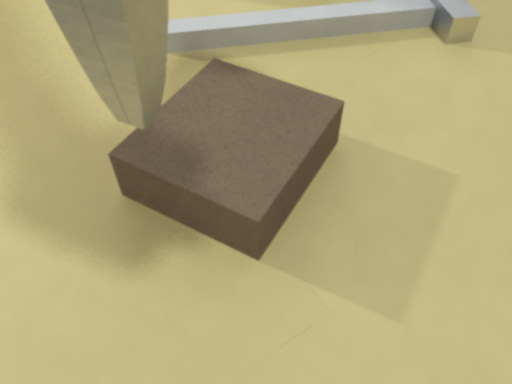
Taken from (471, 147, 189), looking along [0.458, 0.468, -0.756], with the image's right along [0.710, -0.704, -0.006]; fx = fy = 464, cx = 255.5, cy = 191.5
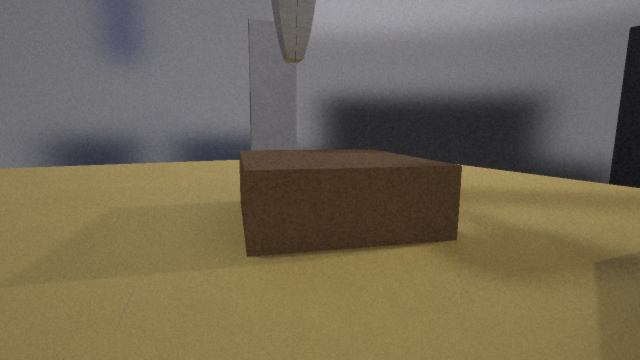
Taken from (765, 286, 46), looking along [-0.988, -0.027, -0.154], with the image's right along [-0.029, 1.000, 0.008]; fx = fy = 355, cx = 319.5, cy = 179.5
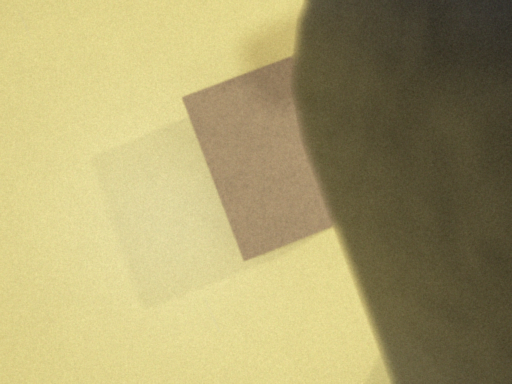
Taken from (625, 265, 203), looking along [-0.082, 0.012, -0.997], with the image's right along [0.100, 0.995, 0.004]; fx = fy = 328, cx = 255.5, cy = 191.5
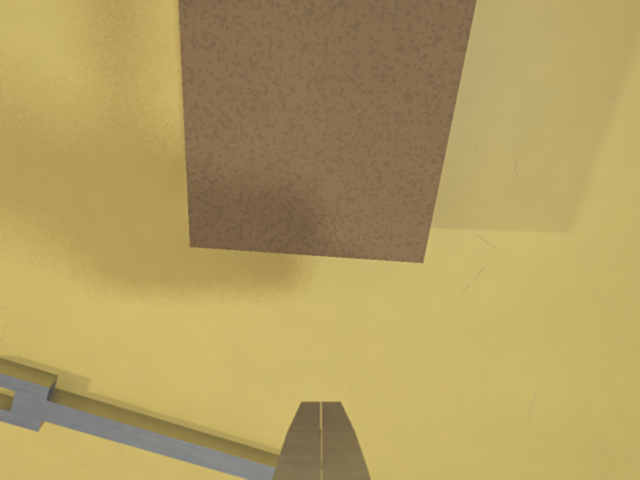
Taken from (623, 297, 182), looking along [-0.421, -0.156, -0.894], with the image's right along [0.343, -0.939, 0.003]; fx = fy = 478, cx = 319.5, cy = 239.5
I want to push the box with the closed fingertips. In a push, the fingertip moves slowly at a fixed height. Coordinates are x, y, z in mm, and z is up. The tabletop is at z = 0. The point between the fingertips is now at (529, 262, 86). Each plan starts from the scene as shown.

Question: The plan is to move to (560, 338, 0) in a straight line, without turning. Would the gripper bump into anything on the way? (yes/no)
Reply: yes

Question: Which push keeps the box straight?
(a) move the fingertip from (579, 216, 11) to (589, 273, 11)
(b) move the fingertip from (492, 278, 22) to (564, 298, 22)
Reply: (a)

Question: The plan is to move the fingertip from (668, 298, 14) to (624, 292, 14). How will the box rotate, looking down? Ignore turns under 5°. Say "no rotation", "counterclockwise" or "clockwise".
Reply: no rotation
